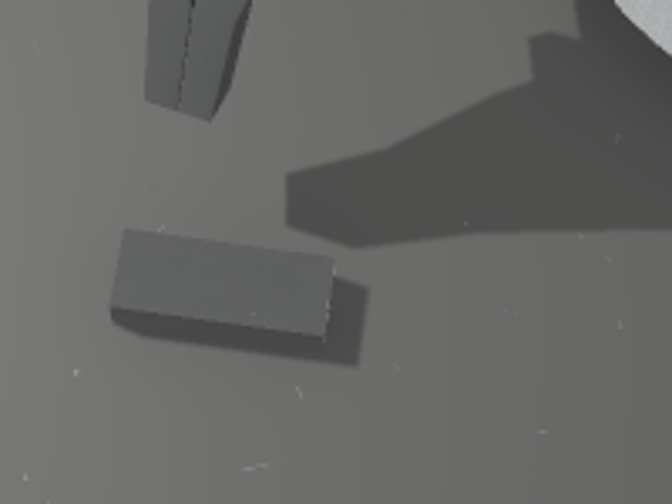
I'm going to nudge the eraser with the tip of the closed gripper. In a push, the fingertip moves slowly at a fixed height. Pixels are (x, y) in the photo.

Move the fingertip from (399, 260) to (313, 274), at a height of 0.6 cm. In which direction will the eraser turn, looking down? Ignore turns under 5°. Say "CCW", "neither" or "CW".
neither
